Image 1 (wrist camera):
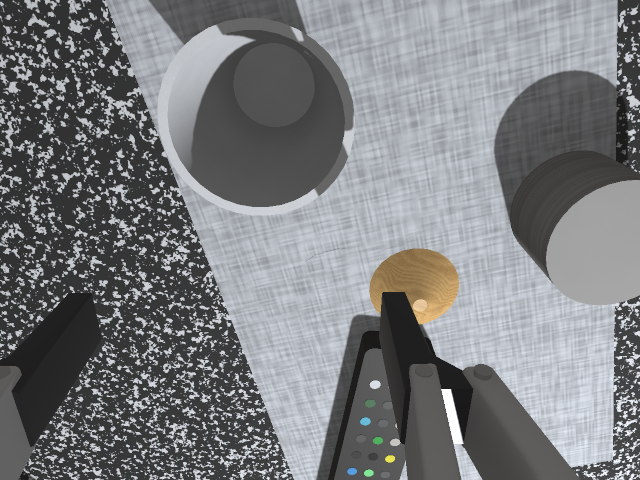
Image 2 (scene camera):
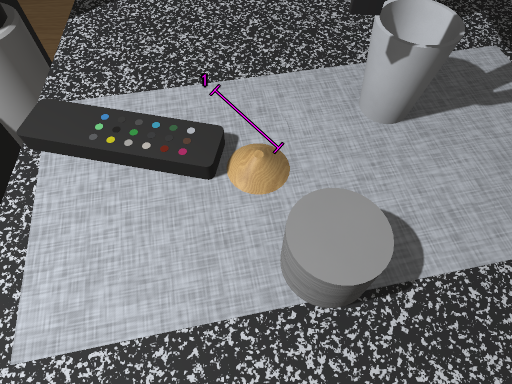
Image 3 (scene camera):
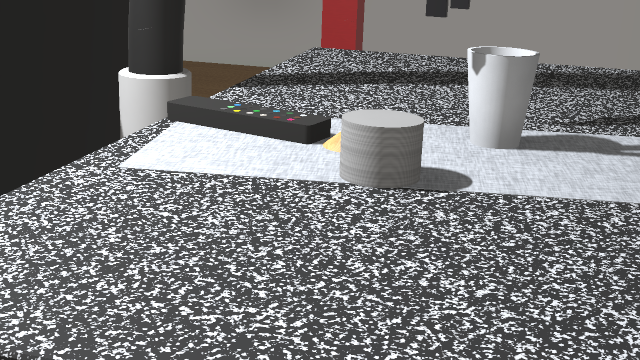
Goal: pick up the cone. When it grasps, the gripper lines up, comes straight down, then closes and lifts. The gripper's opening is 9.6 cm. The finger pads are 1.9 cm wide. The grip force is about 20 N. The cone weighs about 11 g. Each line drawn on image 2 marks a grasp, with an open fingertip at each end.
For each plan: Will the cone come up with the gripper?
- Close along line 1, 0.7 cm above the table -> No
